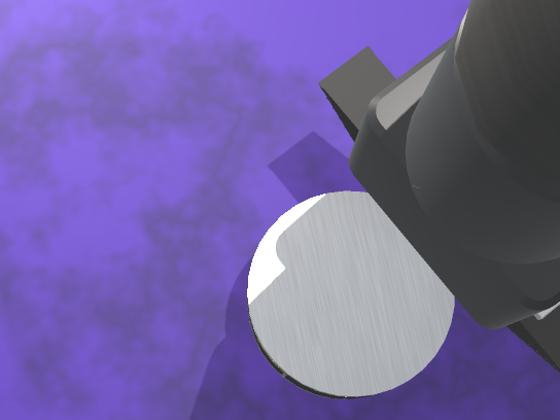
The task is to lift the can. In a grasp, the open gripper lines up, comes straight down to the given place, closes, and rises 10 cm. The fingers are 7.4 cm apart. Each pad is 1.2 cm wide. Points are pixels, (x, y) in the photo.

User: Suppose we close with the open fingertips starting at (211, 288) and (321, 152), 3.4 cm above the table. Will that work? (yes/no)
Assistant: no
